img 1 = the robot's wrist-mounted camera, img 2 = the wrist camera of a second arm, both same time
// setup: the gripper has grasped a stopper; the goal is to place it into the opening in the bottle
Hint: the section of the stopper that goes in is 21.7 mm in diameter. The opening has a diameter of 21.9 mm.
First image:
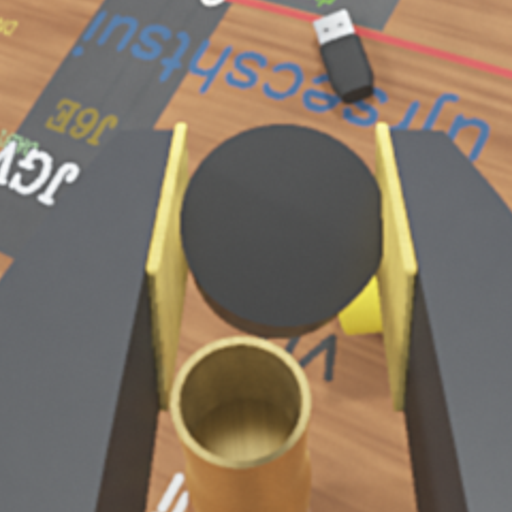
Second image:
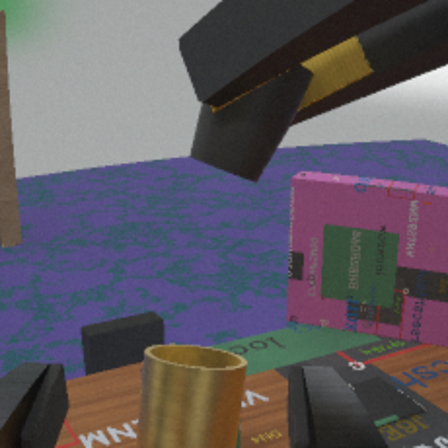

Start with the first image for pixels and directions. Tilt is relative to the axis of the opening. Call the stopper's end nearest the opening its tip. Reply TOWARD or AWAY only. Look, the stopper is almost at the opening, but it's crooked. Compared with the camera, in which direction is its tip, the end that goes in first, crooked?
AWAY
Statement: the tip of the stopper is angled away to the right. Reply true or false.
false
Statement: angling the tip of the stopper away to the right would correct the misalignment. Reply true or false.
true
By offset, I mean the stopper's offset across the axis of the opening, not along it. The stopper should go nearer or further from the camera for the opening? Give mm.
Nearer, 2.1 mm.
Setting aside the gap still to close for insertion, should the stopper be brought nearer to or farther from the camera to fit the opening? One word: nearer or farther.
nearer
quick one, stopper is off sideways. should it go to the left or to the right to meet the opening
to the left
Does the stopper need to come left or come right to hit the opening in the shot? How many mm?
Left, 6.0 mm
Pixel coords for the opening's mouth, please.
(240, 401)
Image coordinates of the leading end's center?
(271, 276)
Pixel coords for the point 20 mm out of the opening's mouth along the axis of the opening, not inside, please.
(235, 359)
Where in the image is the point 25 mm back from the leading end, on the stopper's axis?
(282, 231)
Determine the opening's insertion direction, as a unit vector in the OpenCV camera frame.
[0.00, 0.49, 0.87]
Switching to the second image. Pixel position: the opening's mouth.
(196, 356)
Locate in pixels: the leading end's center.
(223, 169)
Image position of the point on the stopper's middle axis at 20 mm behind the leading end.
(254, 92)
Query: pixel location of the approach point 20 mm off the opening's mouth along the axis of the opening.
(206, 272)
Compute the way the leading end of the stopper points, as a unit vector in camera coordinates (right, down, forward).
[-0.37, 0.89, 0.27]
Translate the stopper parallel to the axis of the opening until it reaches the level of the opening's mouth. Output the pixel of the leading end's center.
(200, 351)
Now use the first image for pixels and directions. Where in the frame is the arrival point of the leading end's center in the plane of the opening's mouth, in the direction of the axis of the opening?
(273, 388)
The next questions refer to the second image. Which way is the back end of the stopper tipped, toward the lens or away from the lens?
Toward the lens
